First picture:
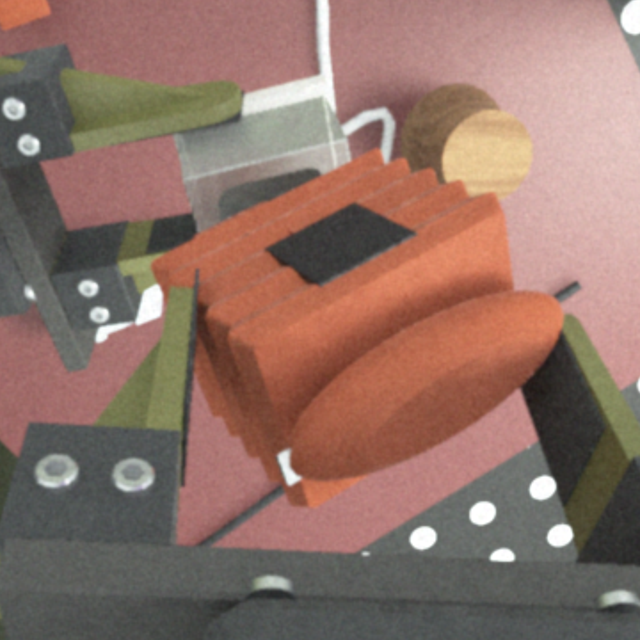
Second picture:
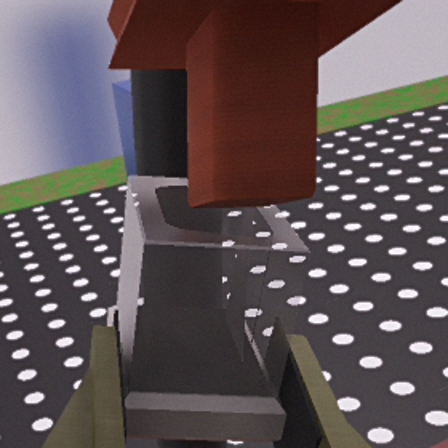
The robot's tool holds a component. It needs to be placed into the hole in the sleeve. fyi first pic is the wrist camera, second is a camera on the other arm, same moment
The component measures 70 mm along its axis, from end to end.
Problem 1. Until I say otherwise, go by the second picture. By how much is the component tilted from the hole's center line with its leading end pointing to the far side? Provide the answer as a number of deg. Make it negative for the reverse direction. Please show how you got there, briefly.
If it were straight, the component would be seen about 73° from end-on
It's seen about 93° from end-on
Its tail end leans 93 - 73 = 20° to the far side, so its leading end points to the near side
Answer: -20
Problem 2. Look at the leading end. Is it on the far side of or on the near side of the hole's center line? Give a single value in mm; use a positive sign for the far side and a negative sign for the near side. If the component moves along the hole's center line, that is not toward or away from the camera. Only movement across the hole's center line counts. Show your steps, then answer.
The second picture: leading end at [245, 203], hole at [209, 207]
The first picture: leading end at [238, 246], hole at [276, 212]
Let g be the gap along the axis, d the offset away from the second picture's camera, and s the offset to the right in the second picture
s ≈ 5.3 mm
In the second picture it looks 1.3 mm out along the axis: 0.96 g + 0.29 d - 0.01 s = 1.3
In the first picture it looks -9.4 mm across the axis (right is positive): 0.96 d - 0.27 s = -9.4
Solving: g = 3.9 mm, d = -8.3 mm
Answer: -8.3
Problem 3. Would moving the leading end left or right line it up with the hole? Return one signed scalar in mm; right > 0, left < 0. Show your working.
Leading end at [245, 203], hole at [209, 207]
Gap along the axis ≈ 3.9 mm
Pushed straight in, it lands at [240, 228]
Its miss has a component of 34.2 px right
Scale that way ≈ 6.5 px/mm
Offset = 34.2 / 6.5 = 5.3 mm
Answer: -5.3
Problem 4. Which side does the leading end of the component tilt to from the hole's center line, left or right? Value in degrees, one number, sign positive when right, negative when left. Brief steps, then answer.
Leading end at [245, 203]
20 mm back along its center line: [245, 59]
If it were straight, that would be at [270, 56]
The difference has a component of 23.9 px left
At about 7.32 px/mm, that's 23.9 / 7.32 = 3.3 mm
Its tail end leans asin(3.3 / 20) = 9° that way, so its leading end points right
Answer: 9
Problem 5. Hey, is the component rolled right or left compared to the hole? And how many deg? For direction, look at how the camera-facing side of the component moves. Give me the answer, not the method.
3° right
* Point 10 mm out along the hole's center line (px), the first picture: [283, 236]
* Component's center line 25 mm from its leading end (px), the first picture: [297, 288]
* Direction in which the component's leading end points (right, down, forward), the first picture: [-0.46, -0.42, 0.78]
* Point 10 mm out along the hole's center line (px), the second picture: [219, 144]
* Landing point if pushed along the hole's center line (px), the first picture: [236, 237]
